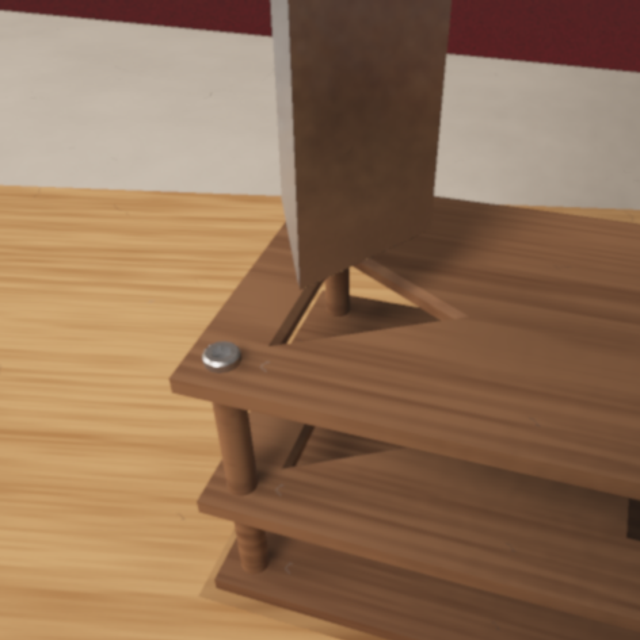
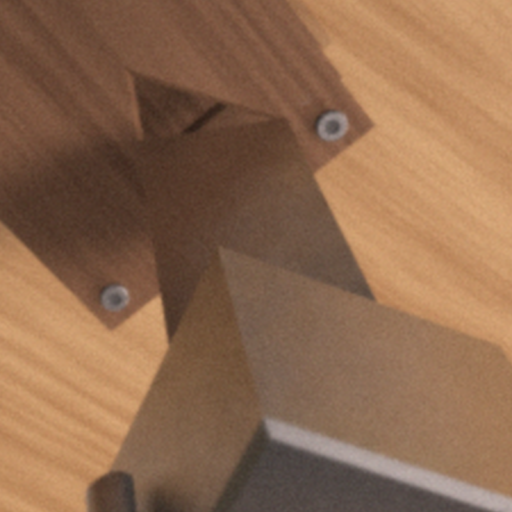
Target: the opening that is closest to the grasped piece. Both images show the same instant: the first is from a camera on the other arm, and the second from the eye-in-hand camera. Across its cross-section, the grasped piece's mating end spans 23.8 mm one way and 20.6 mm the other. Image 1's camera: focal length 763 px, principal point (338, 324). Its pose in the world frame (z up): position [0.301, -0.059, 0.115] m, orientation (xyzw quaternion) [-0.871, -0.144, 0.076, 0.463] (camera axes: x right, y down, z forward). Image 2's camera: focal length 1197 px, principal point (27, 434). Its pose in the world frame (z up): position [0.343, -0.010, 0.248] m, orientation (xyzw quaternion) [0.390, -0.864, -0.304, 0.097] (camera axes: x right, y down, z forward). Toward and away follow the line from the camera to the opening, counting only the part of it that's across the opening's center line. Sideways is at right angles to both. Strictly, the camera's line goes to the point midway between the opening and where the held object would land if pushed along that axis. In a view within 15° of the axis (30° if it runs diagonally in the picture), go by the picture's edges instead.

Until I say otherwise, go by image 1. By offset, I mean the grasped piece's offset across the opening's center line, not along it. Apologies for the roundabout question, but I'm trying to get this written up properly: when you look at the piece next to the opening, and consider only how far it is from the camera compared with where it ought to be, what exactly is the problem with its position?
It's too close to the camera
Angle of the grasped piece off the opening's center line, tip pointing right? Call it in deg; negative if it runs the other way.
-2
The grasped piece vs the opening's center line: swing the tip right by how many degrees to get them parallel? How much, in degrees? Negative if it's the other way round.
2
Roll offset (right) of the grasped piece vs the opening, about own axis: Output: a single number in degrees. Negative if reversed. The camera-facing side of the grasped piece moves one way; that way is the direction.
28
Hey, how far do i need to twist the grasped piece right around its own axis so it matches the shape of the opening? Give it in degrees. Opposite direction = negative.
-28
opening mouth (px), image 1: (357, 296)
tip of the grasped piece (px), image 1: (337, 243)
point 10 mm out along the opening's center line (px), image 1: (356, 241)
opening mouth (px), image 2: (189, 142)
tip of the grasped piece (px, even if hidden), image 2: (213, 167)
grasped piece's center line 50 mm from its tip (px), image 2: (254, 302)
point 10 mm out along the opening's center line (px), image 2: (196, 164)
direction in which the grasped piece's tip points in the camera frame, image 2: [0.03, -0.54, 0.84]
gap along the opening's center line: 10.4 mm
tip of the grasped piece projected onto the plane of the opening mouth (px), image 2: (206, 145)
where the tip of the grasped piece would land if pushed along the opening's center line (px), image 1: (339, 301)
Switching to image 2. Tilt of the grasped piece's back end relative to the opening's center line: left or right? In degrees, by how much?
left, 1°
